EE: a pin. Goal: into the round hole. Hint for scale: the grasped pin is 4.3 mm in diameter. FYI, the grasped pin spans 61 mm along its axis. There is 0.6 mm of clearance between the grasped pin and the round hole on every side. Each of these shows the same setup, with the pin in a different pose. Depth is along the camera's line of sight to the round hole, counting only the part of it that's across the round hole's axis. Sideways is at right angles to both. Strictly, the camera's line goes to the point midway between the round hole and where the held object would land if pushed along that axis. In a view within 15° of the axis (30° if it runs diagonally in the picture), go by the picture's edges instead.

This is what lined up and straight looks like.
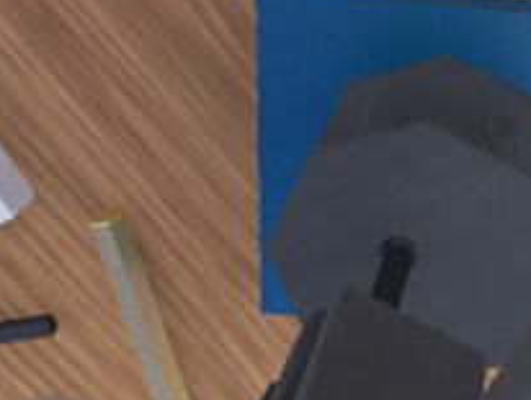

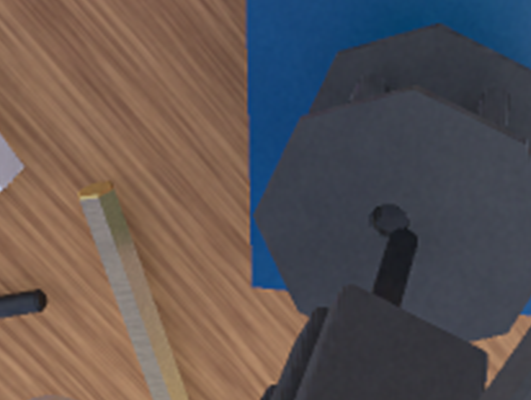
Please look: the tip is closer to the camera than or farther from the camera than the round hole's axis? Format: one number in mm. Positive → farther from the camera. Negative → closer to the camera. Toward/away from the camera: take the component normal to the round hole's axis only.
1.5
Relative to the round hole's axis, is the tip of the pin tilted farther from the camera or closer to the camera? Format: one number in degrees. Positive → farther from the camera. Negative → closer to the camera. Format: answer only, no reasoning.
-4
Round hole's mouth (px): [389, 221]
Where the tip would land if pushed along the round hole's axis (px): [404, 236]

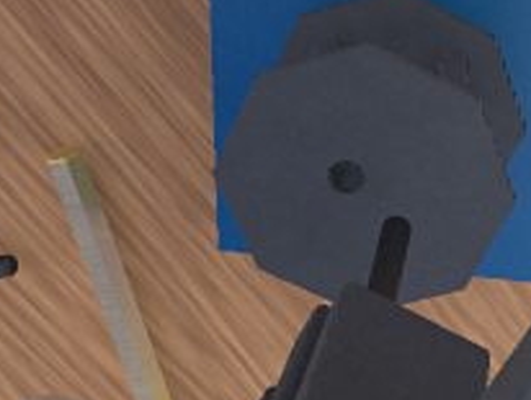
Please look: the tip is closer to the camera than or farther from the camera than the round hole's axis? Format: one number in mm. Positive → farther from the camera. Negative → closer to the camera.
1.0
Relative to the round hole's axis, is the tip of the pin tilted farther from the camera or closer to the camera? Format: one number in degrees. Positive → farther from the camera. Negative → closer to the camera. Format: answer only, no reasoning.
-6
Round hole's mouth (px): [346, 178]
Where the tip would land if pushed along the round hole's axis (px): [404, 205]

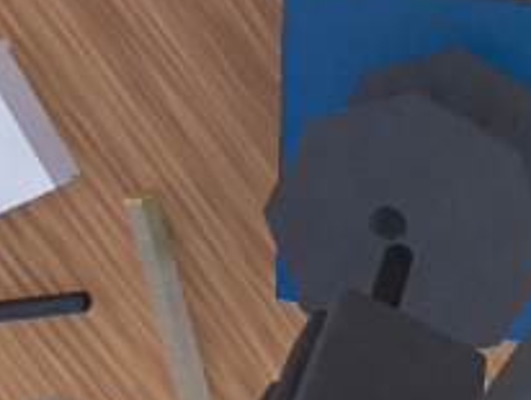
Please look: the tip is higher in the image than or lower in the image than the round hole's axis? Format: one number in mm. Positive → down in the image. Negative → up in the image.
2.2
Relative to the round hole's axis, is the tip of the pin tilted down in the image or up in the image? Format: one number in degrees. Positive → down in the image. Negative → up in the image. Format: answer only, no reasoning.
-6
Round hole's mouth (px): [388, 224]
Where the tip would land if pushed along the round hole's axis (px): [409, 238]

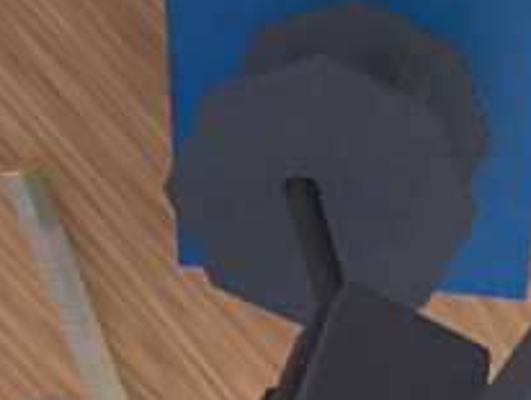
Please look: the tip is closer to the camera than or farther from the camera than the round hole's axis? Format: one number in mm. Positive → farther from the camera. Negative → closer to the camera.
-3.7
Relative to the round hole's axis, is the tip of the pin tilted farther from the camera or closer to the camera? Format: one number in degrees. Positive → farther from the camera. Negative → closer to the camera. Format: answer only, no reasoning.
-10
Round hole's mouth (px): [301, 193]
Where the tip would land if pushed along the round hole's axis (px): [310, 173]

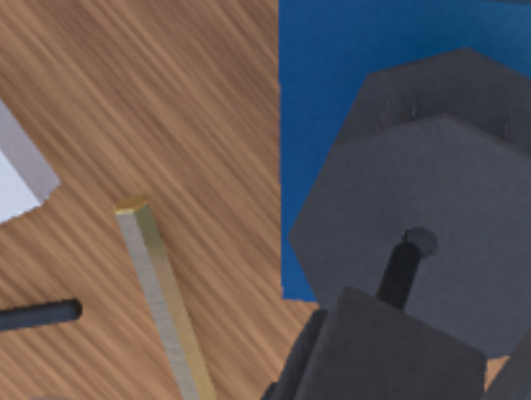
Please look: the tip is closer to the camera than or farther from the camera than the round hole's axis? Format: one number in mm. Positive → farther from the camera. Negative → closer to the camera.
-0.5
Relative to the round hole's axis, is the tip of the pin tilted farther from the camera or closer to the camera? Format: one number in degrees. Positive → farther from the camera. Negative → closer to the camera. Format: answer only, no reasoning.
0
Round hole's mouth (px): [419, 243]
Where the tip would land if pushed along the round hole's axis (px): [411, 238]

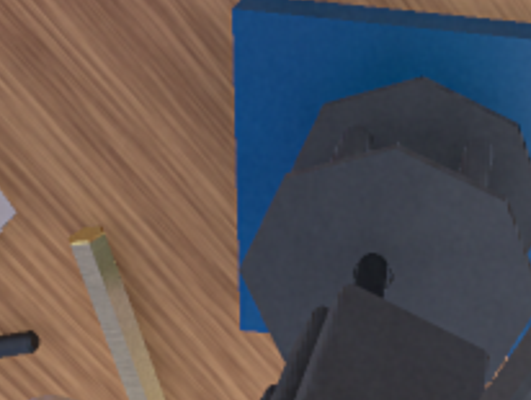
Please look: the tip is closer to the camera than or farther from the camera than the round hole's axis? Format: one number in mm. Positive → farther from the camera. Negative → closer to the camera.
-2.2
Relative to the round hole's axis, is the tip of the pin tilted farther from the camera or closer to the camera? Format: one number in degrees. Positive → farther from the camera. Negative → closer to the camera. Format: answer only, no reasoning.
3
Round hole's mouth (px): [372, 275]
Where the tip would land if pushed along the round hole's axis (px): [373, 262]

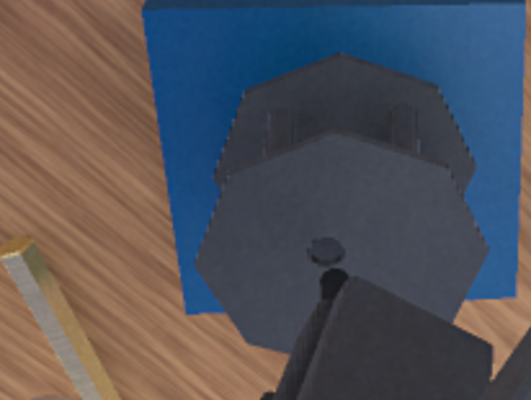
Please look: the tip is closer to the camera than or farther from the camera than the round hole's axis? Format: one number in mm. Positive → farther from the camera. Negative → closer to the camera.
-2.3
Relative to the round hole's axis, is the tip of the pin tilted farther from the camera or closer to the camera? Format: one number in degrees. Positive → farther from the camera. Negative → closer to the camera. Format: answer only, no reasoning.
9
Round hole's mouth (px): [326, 252]
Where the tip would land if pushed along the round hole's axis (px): [336, 240]
